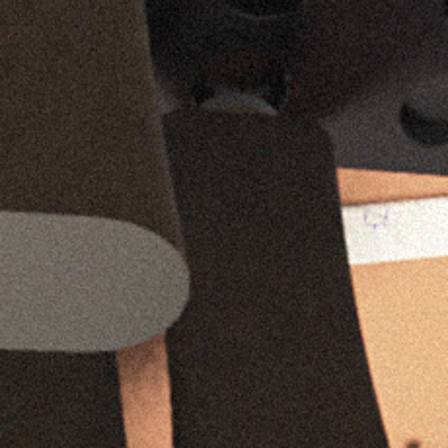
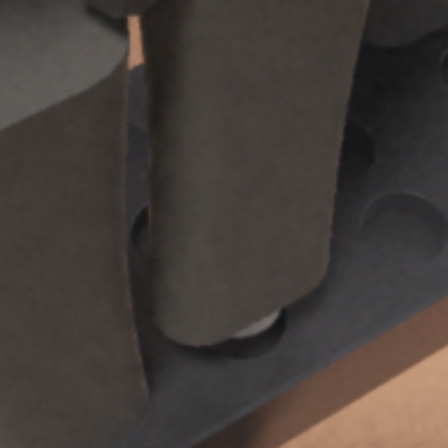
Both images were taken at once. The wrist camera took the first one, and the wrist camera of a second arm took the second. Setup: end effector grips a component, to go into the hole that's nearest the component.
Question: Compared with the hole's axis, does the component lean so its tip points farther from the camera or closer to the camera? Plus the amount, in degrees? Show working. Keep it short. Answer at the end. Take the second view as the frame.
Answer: Tip at (236, 299)
50 mm back along its center line: (254, 37)
If it were straight, that would be at (263, 49)
The difference has a component of 10.6 px farther from the camera
At about 7.06 px/mm, that's 10.6 / 7.06 = 1.5 mm
Its tail end leans asin(1.5 / 50) = 2° that way, so its tip points closer to the camera
Final answer: 2 degrees closer

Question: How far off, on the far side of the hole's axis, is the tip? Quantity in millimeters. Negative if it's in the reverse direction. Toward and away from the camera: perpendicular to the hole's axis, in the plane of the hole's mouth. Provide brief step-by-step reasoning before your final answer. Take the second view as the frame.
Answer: The second view: tip at (236, 299), hole at (240, 317)
The first view: tip at (232, 130), hole at (240, 92)
Let g be the gap along the axis, d the offset away from the second view's camera, and s the offset to the right in the second view
s ≈ -1.0 mm
In the second view it looks 2.6 mm out along the axis: 0.51 g + 0.86 d + 0.01 s = 2.6
In the first view it looks 5.0 mm out along the axis: 0.65 g - 0.41 d + 0.64 s = 5.0
Solving: g = 7.7 mm, d = -1.5 mm
Final answer: -1.5

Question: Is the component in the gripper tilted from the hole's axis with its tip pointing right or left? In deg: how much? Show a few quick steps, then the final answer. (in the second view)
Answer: Tip at (236, 299)
50 mm back along its center line: (254, 37)
If it were straight, that would be at (263, 49)
The difference has a component of 10.5 px left
At about 9.42 px/mm, that's 10.5 / 9.42 = 1.1 mm
Its tail end leans asin(1.1 / 50) = 1° that way, so its tip points right
Final answer: 1 degree right
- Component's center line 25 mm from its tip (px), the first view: (252, 256)
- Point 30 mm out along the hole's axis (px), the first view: (261, 243)
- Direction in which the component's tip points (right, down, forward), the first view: [-0.12, -0.85, 0.51]
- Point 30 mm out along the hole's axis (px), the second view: (254, 201)
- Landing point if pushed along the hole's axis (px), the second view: (233, 325)
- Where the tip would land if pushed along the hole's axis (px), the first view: (228, 93)
